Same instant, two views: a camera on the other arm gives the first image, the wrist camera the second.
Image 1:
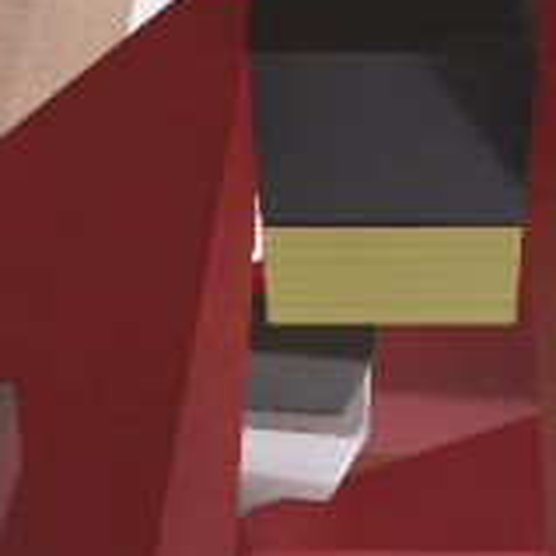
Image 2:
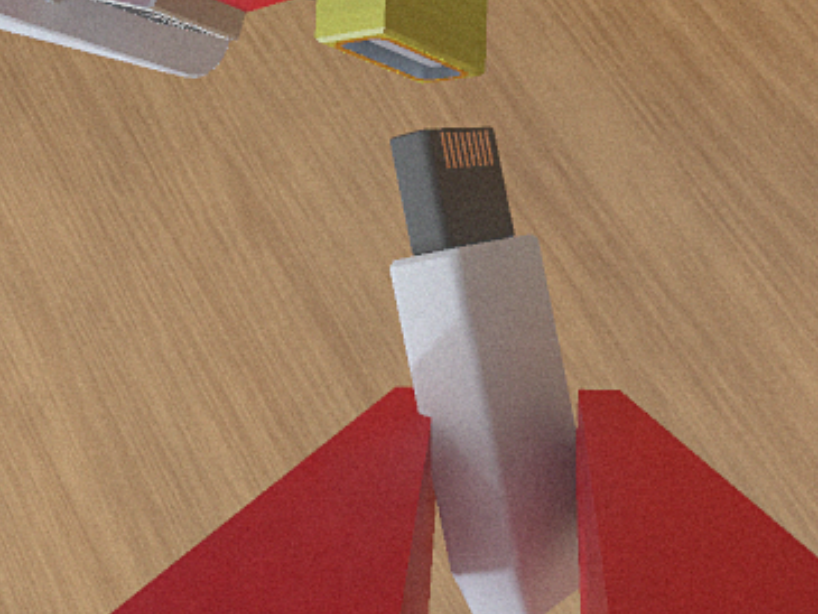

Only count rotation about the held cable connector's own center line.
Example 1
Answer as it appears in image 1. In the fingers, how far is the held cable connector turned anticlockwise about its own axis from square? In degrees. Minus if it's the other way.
-29

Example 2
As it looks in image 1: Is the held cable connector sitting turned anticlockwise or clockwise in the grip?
Clockwise

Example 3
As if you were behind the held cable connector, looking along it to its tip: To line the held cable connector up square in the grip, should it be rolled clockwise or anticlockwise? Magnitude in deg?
Clockwise, 29°

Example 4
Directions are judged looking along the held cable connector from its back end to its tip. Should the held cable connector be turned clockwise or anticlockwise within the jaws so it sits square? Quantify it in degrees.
Clockwise, 29°
